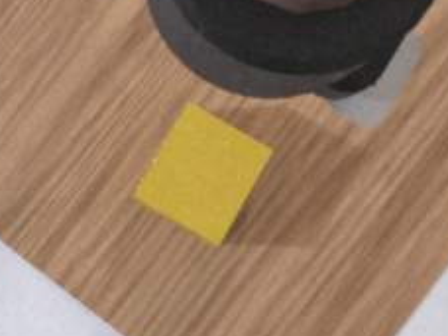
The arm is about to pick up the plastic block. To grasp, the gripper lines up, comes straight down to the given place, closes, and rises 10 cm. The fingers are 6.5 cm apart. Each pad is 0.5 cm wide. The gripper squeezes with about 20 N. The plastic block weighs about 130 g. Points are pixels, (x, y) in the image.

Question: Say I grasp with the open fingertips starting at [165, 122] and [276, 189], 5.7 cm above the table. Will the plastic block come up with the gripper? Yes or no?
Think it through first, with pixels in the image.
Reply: Way in: clear.
Between the pads: nothing. They close 0.4 cm short of it.
Answer: No
